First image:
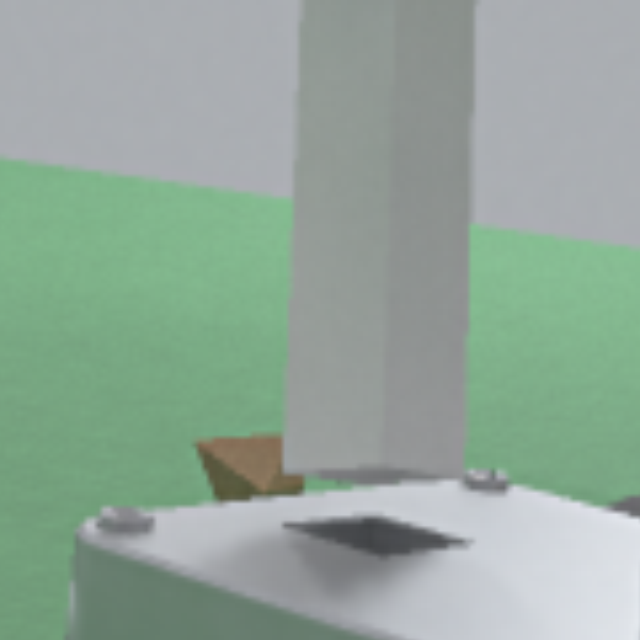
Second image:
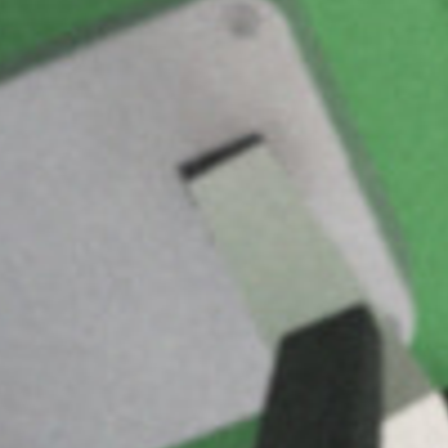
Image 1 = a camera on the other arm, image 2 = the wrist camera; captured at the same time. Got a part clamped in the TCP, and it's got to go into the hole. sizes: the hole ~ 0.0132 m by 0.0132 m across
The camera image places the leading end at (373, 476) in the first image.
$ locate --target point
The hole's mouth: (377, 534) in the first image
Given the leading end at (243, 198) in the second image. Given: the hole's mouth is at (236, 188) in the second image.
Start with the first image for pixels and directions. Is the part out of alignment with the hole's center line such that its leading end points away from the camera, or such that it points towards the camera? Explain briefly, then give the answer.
If it were straight, the part would be seen about 79° from end-on
It's seen about 96° from end-on
Its rear end leans 96 - 79 = 17° away from the camera, so its leading end points towards the camera
Final answer: Towards
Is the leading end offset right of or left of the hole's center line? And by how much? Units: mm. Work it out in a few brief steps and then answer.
Leading end at (373, 476), hole at (377, 534)
Gap along the axis ≈ 5.3 mm
Pushed straight in, it lands at (367, 530)
Its miss has a component of 10.2 px left
Scale that way ≈ 10.38 px/mm
Offset = 10.2 / 10.38 = 1.0 mm
Final answer: Left, 1.0 mm
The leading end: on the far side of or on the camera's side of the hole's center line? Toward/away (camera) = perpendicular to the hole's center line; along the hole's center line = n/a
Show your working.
The first image: leading end at (373, 476), hole at (377, 534)
The second image: leading end at (243, 198), hole at (236, 188)
Let g be the gap along the axis, d the offset away from the first image's camera, and s the offset to the right in the first image
s ≈ -1.0 mm
In the first image it looks 5.5 mm out along the axis: 0.98 g + 0.21 d = 5.5
In the second image it looks 1.4 mm across the axis (right is positive): 0.99 d - 0.15 s = 1.4
Solving: g = 5.3 mm, d = 1.3 mm
Final answer: Far side
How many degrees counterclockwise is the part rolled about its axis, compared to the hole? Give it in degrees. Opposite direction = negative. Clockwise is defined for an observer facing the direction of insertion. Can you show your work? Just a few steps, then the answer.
Across its leading end, its midline runs from (325, 479) to (423, 473)
Matched to the hole, that would run from (326, 479) to (422, 473)
So it's rolled about 1° counterclockwise
Final answer: 1
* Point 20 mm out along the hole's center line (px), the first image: (400, 329)
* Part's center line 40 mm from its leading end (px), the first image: (386, 75)
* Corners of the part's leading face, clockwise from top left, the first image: (282, 472), (381, 466), (464, 479), (366, 485)
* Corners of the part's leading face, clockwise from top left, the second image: (186, 183), (264, 142), (299, 212), (223, 253)
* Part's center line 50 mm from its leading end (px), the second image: (340, 364)
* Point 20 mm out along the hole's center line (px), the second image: (222, 236)
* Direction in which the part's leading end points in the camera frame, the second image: [-0.30, -0.30, 0.91]
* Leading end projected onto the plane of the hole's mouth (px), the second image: (247, 186)
